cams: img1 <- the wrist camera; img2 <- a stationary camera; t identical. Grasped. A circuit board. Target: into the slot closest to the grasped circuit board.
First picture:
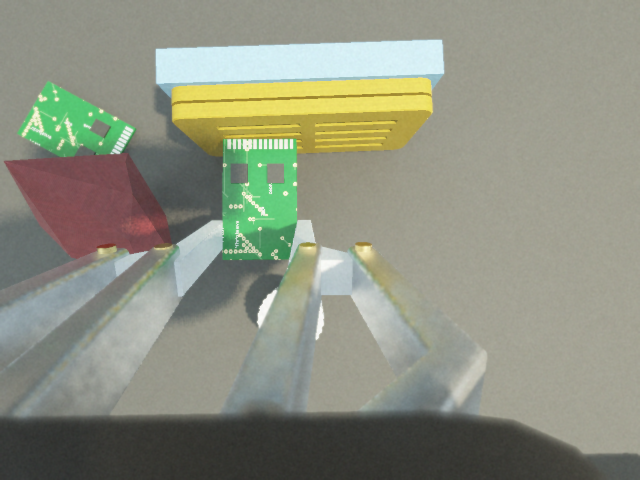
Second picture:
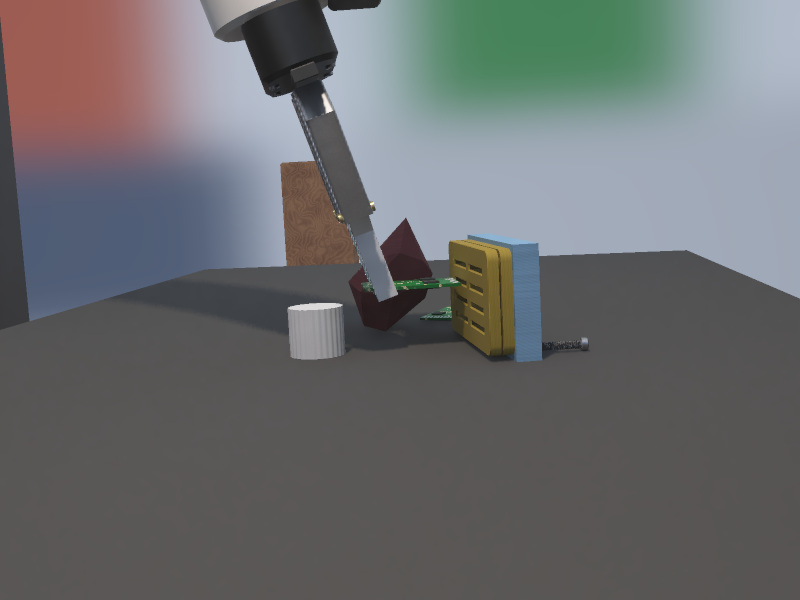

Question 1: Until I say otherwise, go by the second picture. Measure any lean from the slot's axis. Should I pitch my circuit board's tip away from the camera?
Yes.
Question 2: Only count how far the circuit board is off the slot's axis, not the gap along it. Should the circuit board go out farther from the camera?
No
